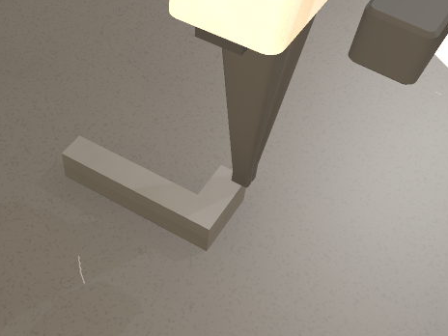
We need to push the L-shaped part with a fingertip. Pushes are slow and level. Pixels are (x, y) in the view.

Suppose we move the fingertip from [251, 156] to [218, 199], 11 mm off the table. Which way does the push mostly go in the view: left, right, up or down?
down

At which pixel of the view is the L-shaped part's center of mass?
[157, 192]

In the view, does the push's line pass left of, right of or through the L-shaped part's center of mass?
Right of it

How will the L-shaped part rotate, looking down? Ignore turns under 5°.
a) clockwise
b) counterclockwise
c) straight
a
